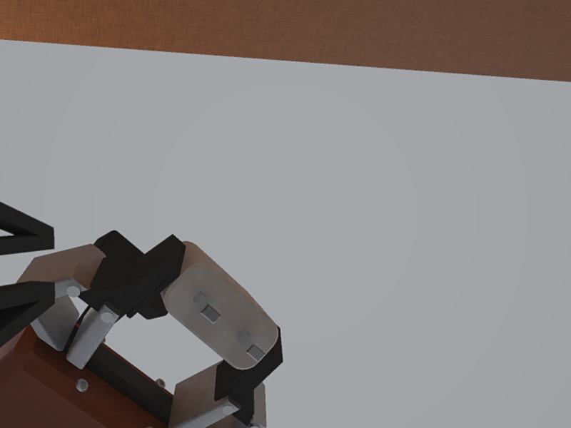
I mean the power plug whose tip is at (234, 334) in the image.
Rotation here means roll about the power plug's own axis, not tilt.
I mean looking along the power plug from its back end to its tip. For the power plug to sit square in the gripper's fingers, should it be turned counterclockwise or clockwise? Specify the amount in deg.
1 deg clockwise
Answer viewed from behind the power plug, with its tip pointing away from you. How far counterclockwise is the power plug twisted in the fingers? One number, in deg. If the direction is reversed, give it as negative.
1
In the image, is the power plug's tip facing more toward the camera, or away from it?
Toward
